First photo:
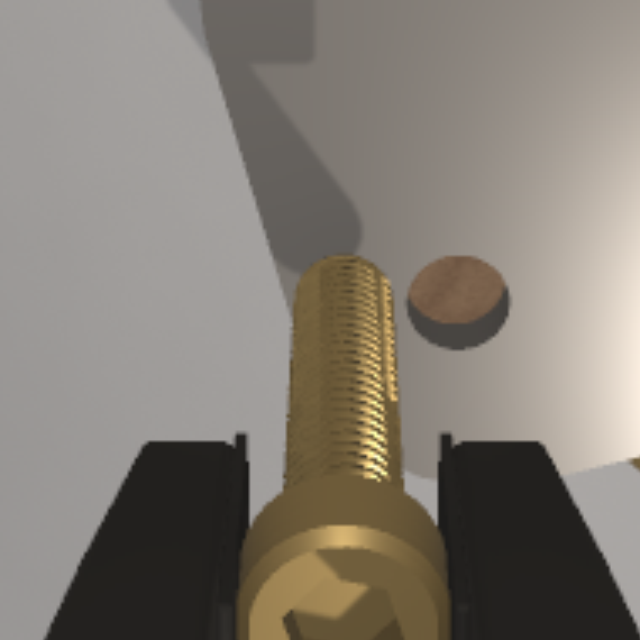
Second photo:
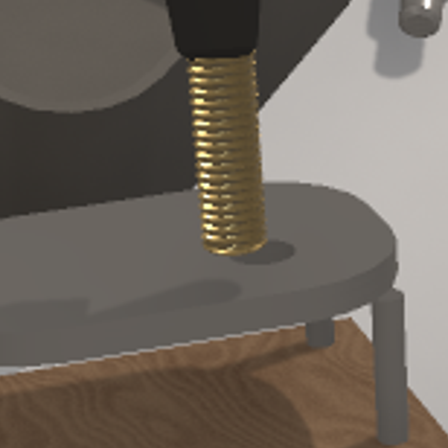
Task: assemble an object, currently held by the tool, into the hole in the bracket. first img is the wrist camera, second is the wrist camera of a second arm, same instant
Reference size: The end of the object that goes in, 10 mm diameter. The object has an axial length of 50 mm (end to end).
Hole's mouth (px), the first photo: (458, 302)
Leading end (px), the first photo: (343, 298)
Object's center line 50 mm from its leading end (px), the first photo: (343, 630)
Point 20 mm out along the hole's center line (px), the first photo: (471, 407)
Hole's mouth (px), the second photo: (261, 252)
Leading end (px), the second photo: (234, 244)
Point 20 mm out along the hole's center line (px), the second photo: (253, 129)
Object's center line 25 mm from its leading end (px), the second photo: (223, 82)
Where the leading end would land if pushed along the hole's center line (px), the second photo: (237, 282)
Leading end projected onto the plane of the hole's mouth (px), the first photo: (343, 269)
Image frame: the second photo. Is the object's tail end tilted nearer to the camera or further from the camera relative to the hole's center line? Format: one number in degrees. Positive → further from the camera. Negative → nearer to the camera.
0
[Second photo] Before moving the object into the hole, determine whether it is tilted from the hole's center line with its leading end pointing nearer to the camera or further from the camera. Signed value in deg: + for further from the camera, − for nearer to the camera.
0
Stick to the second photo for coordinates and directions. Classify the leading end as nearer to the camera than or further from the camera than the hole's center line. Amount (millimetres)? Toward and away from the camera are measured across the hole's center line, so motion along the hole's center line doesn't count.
Nearer, 11.5 mm
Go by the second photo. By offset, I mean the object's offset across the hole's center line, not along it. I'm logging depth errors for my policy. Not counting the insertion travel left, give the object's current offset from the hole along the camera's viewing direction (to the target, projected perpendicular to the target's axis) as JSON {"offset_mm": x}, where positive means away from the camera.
{"offset_mm": -11.5}
